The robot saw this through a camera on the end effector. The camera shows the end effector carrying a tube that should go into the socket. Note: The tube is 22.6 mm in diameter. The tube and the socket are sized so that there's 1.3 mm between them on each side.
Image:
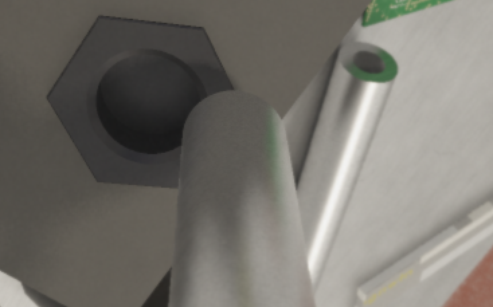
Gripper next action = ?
Move the tube 19.7 mm left and 4.9 mm farther from the camera. Then push it straight in.
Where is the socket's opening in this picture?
(148, 108)
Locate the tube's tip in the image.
(234, 141)
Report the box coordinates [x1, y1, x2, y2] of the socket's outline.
[95, 56, 200, 156]
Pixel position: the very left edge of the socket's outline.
(95, 105)
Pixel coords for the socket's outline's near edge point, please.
(148, 57)
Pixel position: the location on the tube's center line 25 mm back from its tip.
(236, 184)
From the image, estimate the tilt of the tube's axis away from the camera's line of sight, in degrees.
20
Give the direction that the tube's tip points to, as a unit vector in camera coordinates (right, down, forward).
[-0.14, -0.51, 0.85]
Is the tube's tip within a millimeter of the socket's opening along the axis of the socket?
no
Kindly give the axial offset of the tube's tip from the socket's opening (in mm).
31.9
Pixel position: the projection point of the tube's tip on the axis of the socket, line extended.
(142, 157)
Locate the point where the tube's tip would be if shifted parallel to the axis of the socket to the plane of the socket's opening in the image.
(230, 94)
